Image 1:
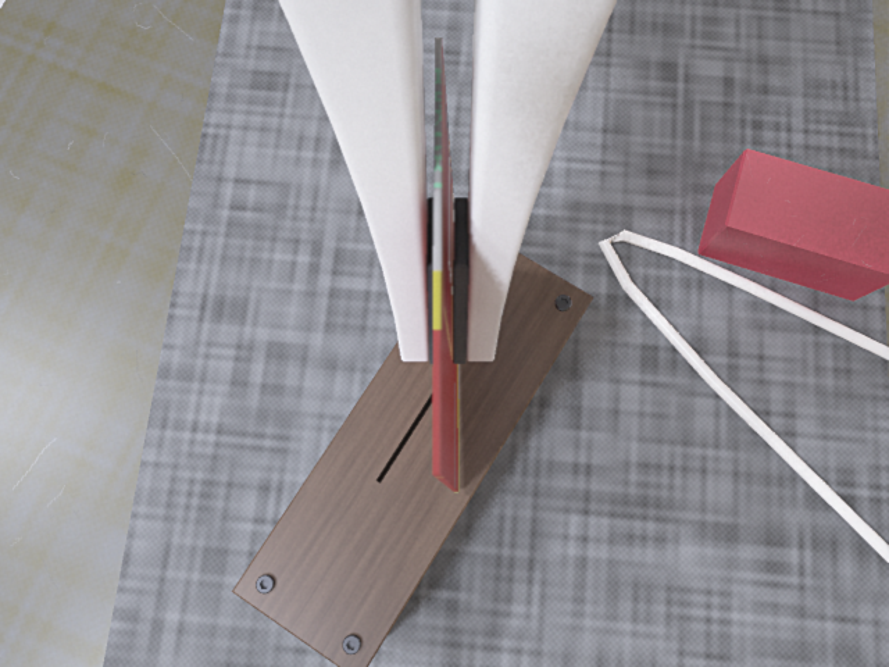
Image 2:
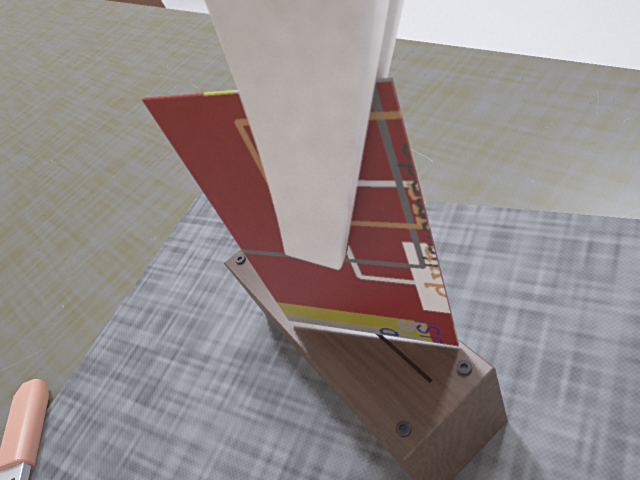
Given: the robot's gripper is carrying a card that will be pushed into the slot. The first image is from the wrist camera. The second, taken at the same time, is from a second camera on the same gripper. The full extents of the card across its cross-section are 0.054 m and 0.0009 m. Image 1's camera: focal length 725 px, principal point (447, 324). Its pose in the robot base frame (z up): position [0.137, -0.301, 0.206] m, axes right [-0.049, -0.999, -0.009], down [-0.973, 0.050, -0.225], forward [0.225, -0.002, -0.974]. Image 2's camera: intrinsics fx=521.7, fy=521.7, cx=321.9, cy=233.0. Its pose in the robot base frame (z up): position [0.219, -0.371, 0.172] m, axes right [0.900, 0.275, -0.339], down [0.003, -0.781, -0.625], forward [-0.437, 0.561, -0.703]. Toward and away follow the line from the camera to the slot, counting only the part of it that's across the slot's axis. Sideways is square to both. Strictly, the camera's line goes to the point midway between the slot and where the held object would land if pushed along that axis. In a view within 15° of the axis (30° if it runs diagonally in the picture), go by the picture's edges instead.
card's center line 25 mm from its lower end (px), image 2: (344, 283)
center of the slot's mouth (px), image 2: (367, 324)
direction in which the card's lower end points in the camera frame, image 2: [0.31, 0.65, 0.70]
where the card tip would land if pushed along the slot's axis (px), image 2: (369, 334)
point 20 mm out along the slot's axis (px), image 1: (441, 367)
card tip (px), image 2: (367, 331)
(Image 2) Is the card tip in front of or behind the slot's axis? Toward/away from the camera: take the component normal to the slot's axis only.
in front
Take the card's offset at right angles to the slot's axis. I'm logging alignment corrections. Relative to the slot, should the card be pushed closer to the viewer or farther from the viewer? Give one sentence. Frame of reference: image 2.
It should be pushed farther from the viewer.
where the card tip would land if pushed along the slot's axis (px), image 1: (457, 374)
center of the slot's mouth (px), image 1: (442, 381)
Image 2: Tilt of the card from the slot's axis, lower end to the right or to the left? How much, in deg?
left, 2°
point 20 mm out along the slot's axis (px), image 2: (347, 288)
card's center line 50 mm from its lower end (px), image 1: (449, 317)
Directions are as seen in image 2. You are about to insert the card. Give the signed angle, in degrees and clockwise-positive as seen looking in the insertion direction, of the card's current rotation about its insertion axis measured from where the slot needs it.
-32°
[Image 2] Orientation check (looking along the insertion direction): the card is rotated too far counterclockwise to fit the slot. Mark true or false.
True
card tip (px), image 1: (457, 373)
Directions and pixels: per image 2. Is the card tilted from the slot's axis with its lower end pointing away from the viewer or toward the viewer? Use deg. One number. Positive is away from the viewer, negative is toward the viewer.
0
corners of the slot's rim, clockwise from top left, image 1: (498, 288), (503, 291), (382, 479), (378, 476)
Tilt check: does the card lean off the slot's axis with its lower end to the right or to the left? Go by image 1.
right
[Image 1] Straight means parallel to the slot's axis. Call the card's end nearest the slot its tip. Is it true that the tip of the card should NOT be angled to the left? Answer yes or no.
no
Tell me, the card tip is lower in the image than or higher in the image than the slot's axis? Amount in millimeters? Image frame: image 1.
higher, 1.6 mm
